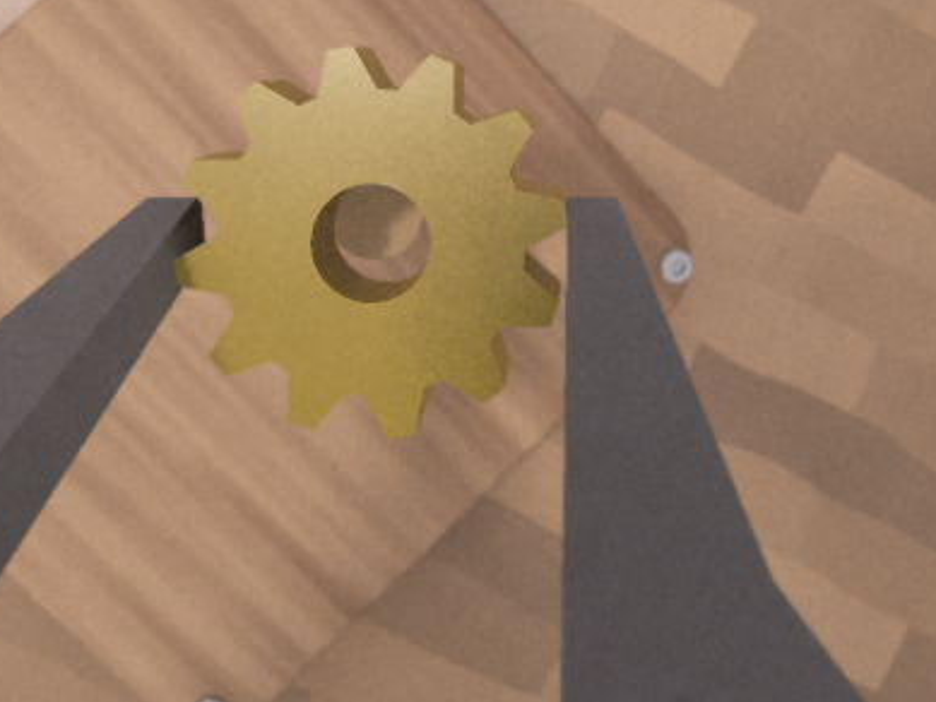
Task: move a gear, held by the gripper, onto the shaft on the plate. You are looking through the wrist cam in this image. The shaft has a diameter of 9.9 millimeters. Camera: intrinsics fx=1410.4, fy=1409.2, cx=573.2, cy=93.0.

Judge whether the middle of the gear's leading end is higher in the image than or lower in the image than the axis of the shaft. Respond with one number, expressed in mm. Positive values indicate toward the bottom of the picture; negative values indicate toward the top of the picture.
0.0
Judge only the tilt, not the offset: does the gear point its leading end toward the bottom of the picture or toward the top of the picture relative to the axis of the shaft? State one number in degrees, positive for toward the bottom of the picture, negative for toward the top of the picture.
1
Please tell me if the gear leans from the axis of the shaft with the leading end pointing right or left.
Right
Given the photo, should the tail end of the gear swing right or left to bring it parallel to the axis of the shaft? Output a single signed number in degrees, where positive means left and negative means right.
-11
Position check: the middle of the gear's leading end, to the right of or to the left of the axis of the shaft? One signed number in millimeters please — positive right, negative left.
0.8
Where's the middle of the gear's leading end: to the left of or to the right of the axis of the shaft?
Right
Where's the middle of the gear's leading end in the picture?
[388, 227]
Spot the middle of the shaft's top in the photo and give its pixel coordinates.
[375, 213]
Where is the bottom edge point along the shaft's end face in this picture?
[375, 259]
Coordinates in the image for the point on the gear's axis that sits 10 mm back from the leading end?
[374, 240]
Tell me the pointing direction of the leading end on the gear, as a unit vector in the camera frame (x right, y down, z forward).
[0.00, -0.02, 1.00]
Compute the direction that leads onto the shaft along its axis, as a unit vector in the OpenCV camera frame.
[-0.19, -0.04, 0.98]
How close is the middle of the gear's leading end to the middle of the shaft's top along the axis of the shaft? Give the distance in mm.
Hard to tell when looking along the axis: probably 0 to 14 mm. A look from the side would help.
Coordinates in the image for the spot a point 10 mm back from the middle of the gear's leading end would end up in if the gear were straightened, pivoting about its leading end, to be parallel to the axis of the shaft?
[394, 242]
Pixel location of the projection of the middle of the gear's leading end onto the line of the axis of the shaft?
[380, 227]
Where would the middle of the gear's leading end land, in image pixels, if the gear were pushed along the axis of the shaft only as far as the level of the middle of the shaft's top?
[382, 213]
